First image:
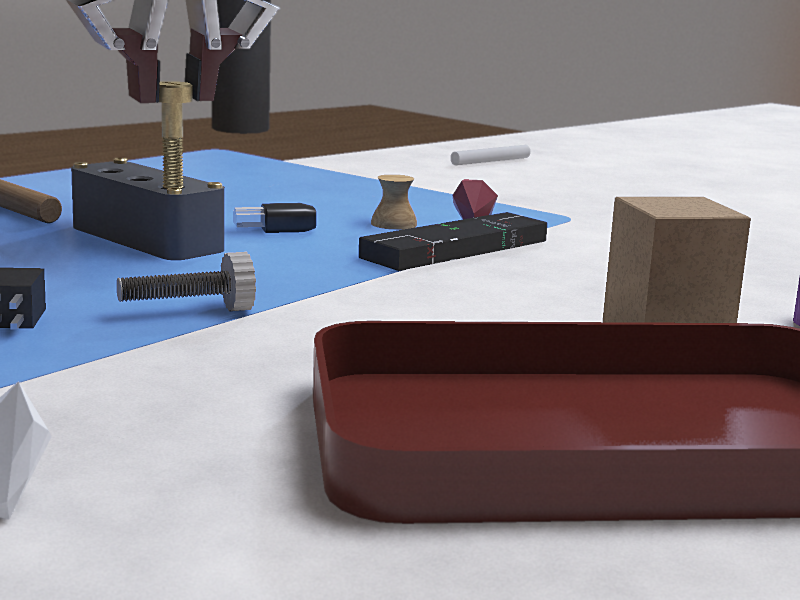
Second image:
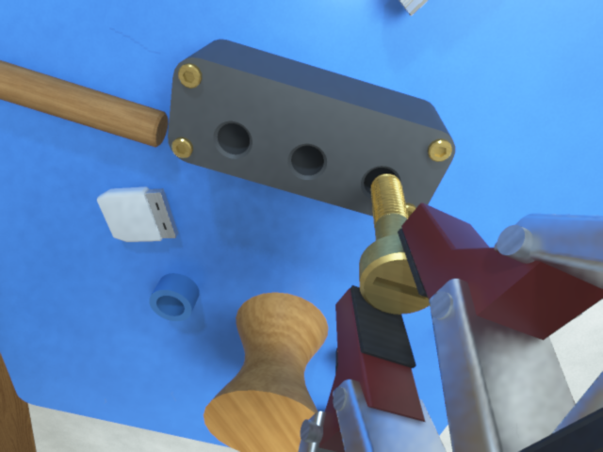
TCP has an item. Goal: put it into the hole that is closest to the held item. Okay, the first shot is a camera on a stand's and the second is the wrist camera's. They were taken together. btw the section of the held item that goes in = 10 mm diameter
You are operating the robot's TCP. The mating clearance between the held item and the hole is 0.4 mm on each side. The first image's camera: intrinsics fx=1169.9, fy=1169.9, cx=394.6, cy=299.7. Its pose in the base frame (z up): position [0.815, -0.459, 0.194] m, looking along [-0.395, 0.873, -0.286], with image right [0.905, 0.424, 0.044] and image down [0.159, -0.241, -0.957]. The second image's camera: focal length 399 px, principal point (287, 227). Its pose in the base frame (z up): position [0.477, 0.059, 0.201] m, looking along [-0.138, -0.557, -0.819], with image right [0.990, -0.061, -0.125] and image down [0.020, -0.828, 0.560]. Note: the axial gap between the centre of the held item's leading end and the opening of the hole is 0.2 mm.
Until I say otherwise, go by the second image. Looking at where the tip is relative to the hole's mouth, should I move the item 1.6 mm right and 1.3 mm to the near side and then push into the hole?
Not yet. That move goes the wrong way. Shift the item 1.6 mm left and 1.3 mm to the near side. Then push it straight in.
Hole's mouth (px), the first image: (171, 186)
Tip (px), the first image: (173, 187)
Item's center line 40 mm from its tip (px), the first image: (171, 102)
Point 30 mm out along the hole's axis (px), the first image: (170, 124)
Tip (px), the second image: (386, 186)
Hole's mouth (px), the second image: (380, 183)
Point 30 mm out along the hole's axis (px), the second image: (388, 236)
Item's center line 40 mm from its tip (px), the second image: (397, 263)
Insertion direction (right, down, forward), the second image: [0.13, -0.56, 0.82]
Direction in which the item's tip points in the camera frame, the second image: [0.13, -0.56, 0.82]
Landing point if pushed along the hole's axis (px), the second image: (385, 186)
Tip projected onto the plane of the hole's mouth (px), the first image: (173, 187)
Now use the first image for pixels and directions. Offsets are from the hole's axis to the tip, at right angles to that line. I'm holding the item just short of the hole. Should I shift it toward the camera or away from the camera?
I should shift it away from the camera.
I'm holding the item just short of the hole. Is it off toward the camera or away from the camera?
It's off toward the camera.
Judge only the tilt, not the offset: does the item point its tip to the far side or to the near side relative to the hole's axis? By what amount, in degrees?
0°
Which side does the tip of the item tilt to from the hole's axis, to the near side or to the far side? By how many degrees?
0°
